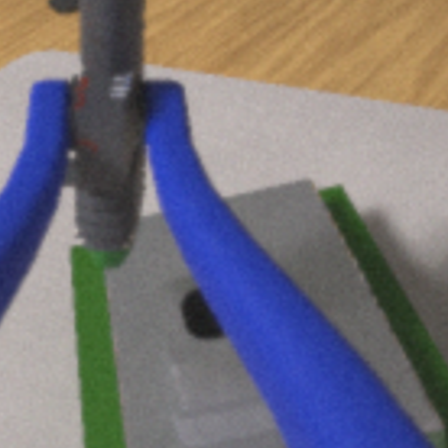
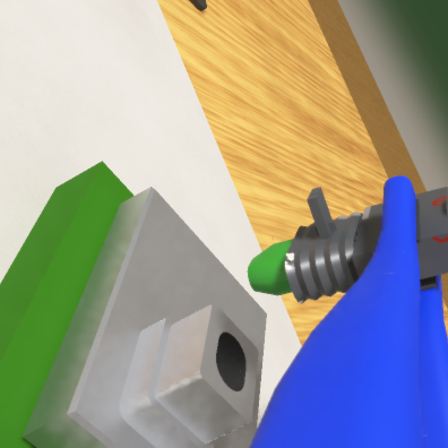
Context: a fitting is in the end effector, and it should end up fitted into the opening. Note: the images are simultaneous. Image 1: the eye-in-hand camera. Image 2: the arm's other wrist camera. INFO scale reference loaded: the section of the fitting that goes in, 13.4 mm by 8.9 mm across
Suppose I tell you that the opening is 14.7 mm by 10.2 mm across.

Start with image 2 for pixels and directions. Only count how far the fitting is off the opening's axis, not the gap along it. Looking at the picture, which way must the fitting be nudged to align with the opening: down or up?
Down

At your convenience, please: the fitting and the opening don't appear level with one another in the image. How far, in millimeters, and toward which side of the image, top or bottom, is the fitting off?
Toward the top, 14 mm

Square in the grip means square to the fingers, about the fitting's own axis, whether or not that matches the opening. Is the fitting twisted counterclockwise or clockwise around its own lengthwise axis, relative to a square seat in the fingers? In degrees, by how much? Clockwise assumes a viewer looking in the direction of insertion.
clockwise, 9°

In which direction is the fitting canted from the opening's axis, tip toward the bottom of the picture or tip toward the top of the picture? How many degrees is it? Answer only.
up, 13°

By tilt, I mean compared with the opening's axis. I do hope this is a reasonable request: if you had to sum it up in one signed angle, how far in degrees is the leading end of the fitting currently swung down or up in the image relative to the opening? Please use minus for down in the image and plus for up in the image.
+13°

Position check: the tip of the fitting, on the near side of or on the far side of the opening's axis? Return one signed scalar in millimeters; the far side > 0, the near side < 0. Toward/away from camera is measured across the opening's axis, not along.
-6

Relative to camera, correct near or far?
Far

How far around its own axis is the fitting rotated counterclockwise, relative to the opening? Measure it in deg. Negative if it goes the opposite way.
-14

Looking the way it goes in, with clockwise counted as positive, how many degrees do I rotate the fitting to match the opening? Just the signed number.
-14

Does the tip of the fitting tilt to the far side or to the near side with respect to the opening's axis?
near side

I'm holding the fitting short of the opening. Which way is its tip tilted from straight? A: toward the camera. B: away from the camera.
A
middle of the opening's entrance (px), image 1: (209, 311)
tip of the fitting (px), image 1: (111, 252)
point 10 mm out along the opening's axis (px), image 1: (200, 270)
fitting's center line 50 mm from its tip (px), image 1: (112, 11)
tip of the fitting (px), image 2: (255, 274)
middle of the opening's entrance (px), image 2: (231, 361)
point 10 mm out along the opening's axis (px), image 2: (270, 341)
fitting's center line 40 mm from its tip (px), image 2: (441, 227)
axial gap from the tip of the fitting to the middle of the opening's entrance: 16 mm
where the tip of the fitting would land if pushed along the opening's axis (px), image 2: (190, 308)
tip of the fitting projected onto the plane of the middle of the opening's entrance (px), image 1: (129, 319)

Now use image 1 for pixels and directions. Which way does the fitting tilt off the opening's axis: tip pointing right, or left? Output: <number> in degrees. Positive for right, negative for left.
-12

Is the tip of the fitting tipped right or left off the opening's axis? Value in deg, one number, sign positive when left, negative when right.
12
